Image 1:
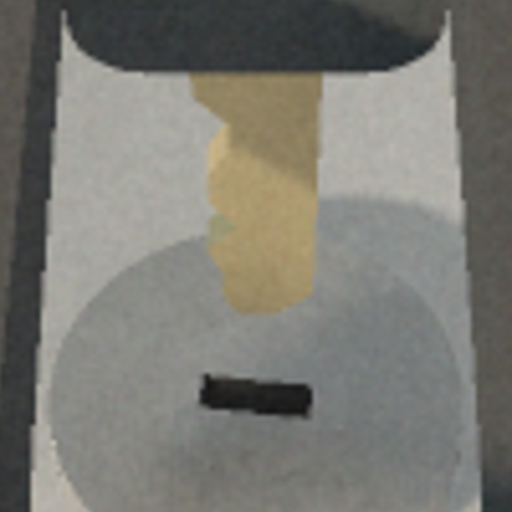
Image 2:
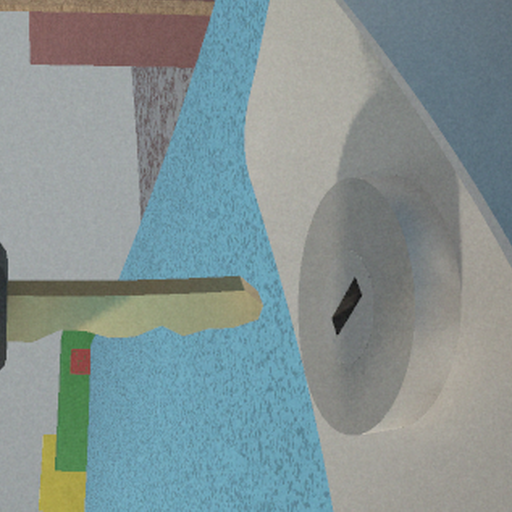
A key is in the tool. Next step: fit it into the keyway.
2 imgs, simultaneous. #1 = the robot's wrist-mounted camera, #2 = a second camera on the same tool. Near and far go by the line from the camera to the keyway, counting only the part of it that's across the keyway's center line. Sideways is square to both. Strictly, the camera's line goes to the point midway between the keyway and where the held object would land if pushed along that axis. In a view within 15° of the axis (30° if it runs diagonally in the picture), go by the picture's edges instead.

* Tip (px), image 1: (256, 301)
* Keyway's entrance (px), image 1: (255, 397)
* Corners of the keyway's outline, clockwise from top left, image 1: (203, 374), (313, 386), (309, 419), (197, 407)
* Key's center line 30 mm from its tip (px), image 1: (256, 44)
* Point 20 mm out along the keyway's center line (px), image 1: (253, 249)
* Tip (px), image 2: (258, 305)
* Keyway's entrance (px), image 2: (346, 307)
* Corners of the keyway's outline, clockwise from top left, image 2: (355, 275), (362, 295), (337, 336), (331, 317)
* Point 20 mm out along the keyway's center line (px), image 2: (190, 316)
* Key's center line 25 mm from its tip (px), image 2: (46, 312)
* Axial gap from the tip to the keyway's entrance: 11.5 mm
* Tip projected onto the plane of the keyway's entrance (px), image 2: (343, 299)
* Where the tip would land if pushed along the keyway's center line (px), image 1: (257, 382)
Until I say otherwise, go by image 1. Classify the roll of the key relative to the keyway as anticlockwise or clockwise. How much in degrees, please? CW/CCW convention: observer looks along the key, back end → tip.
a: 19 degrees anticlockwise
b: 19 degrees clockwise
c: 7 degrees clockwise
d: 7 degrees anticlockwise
d
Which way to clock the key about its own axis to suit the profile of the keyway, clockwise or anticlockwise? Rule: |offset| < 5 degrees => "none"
Clockwise
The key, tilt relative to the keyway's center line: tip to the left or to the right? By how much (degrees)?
0 degrees
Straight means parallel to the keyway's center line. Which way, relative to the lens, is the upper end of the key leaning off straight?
Toward the lens
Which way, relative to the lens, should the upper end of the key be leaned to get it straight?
Away from the lens
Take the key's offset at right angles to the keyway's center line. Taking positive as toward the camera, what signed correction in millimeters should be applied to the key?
+1.3 mm
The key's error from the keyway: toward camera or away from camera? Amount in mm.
Away from camera, 1.3 mm.
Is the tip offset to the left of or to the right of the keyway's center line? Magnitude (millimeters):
Right, 0.1 mm
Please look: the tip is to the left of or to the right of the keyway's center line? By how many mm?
Right, 0.1 mm
